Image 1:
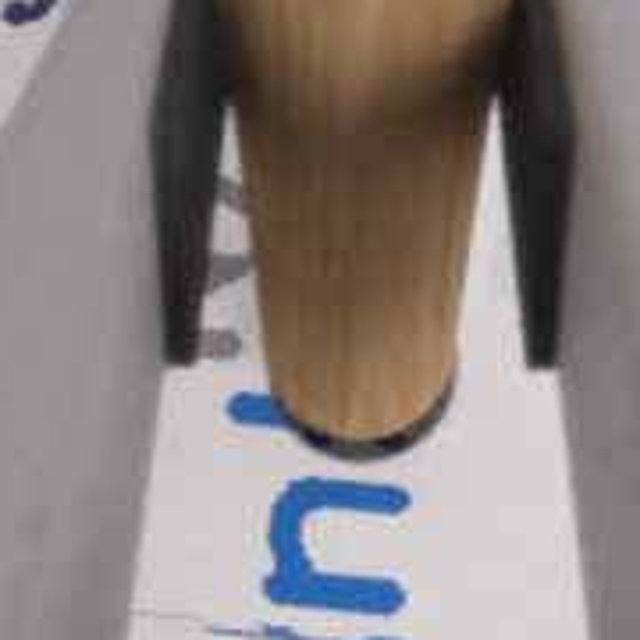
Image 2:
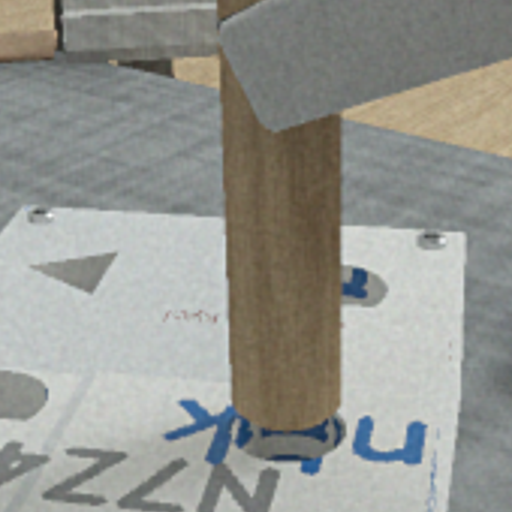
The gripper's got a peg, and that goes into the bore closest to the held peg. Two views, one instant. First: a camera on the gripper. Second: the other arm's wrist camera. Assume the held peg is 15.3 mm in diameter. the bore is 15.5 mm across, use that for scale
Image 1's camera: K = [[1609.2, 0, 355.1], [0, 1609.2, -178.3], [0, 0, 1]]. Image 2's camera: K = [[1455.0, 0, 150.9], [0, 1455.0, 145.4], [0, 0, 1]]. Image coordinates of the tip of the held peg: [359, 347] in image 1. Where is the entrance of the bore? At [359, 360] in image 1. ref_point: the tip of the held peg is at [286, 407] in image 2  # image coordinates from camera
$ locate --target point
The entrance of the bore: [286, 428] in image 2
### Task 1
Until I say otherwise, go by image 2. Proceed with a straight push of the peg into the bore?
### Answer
Yes. It's lined up and straight, so guide it straight in.
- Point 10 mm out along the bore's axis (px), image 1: [359, 318]
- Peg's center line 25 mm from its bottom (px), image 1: [360, 225]
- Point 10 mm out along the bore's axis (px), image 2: [285, 365]
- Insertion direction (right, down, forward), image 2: [0.05, 0.93, 0.37]
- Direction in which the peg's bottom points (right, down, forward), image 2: [0.05, 0.93, 0.37]
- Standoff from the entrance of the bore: 3.4 mm
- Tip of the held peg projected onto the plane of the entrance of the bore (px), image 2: [286, 428]
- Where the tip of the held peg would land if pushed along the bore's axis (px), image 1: [359, 361]
